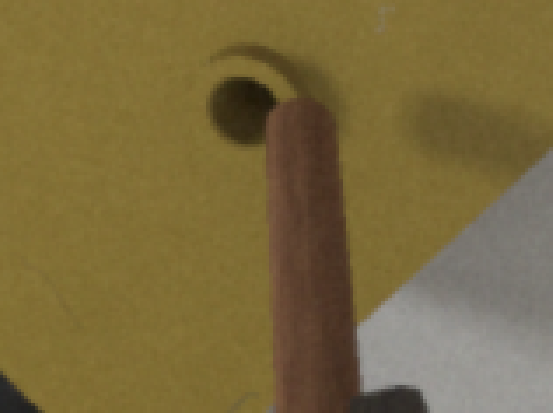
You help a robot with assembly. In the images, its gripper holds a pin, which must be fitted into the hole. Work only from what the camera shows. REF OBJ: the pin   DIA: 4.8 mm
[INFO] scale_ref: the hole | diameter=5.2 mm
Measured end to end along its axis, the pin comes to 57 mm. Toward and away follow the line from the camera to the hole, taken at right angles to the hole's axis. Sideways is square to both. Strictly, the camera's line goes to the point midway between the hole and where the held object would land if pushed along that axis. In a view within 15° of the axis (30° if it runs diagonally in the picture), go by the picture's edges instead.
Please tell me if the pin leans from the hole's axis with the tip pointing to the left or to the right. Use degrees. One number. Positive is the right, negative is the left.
-19

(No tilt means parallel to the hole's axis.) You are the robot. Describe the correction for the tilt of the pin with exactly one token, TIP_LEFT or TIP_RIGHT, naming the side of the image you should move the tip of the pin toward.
TIP_RIGHT

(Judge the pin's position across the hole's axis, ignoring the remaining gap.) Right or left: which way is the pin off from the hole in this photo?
It's off to the right.

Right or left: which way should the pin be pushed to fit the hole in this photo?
It should be pushed to the left.

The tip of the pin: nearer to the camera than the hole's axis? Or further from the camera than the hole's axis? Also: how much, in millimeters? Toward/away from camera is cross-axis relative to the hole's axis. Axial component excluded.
nearer, 4 mm

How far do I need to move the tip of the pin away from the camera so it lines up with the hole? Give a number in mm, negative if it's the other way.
4
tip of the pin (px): [300, 126]
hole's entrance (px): [245, 113]
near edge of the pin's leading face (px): [317, 98]
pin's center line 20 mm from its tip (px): [315, 337]
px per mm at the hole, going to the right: 14.7
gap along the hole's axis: 4 mm
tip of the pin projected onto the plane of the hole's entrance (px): [316, 100]
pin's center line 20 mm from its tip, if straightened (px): [202, 292]
